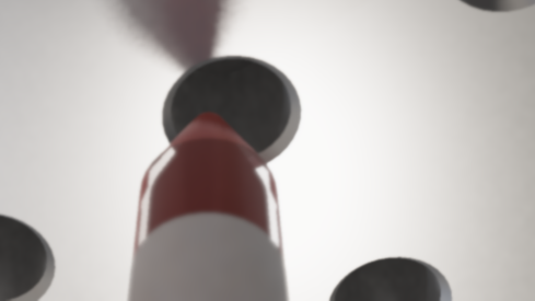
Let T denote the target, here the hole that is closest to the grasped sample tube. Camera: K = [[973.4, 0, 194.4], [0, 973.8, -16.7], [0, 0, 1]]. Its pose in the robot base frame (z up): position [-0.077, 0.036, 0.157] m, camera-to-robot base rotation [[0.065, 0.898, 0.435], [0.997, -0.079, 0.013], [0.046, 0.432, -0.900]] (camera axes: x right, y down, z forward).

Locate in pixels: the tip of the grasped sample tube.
(208, 125)
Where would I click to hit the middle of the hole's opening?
(231, 116)
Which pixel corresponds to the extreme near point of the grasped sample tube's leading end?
(207, 112)
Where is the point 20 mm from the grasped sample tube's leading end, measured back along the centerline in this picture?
(208, 222)
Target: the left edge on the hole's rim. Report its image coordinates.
(171, 123)
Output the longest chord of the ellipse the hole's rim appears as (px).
121
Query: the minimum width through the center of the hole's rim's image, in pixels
102
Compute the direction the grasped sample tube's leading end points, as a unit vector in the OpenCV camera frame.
[0.01, -0.43, 0.90]
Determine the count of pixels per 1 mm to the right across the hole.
7.1
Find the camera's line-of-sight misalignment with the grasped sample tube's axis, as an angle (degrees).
33.7
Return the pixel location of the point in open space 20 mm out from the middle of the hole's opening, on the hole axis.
(244, 206)
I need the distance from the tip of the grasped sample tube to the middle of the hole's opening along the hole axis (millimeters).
6.7
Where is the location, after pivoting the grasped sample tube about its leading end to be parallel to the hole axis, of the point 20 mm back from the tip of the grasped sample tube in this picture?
(219, 223)
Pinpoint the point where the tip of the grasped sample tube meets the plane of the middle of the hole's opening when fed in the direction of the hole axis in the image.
(206, 98)
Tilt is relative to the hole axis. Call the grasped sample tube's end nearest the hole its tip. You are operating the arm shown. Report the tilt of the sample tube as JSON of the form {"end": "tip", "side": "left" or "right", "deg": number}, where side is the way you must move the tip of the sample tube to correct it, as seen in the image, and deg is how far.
{"end": "tip", "side": "left", "deg": 3.4}
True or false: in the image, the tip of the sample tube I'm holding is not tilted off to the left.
True
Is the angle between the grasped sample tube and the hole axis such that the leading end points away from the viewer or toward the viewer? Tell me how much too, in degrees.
0.6 deg away
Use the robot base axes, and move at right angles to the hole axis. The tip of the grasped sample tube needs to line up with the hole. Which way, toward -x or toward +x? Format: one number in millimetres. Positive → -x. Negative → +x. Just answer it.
-3.3
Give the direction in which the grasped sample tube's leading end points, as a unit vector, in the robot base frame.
[0.01, 0.06, -1.00]
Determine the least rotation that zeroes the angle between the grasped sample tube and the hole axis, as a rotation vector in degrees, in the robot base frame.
[-3, 0, 0]
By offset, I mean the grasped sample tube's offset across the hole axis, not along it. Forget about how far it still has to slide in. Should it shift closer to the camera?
No
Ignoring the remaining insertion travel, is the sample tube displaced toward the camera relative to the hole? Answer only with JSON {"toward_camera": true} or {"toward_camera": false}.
{"toward_camera": true}
